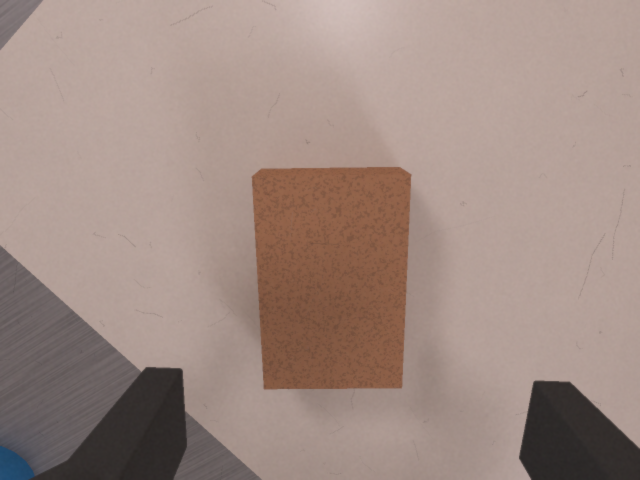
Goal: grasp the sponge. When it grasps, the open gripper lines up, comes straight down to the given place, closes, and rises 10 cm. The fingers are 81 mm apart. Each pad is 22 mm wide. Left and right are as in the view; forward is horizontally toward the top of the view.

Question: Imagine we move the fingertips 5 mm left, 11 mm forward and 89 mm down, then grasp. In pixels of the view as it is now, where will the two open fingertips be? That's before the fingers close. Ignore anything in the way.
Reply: (235, 251) and (424, 258)

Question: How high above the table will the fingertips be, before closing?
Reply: 15 mm

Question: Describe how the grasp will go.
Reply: It's held firmly, and lifts cleanly.

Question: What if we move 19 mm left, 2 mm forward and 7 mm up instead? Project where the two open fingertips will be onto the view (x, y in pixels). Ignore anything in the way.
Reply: (86, 420) and (453, 433)

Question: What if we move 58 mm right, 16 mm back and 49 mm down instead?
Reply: (394, 359) and (622, 367)

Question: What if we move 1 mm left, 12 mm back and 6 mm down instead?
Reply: (194, 434) and (507, 445)

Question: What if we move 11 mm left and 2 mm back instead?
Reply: (141, 416) and (480, 428)

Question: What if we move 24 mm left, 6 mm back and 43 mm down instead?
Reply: (154, 340) and (394, 349)

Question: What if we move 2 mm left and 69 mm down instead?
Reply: (235, 295) and (442, 302)
